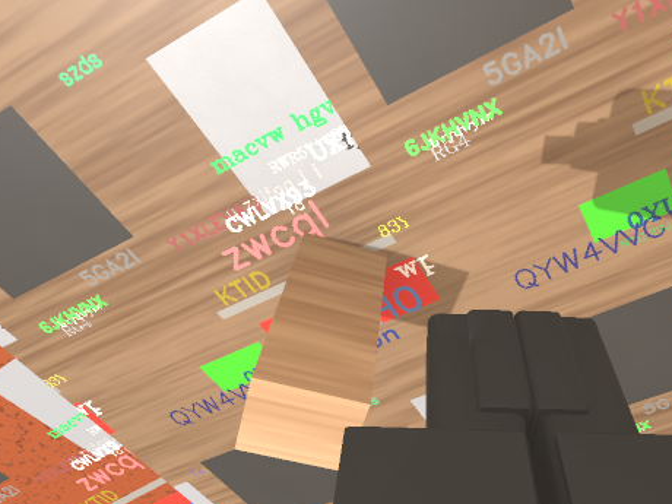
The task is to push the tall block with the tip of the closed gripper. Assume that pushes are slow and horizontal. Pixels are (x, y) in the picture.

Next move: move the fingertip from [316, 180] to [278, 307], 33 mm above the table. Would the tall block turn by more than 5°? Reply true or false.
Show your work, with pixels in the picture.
In the picture, it goes mostly down.
The center of mass is at [321, 338]. Projected to the push's height, it's at [324, 328].
The push's line passes left of the center of mass.
Pushing down, left of the center of mass, turns it counterclockwise.
Answer: true
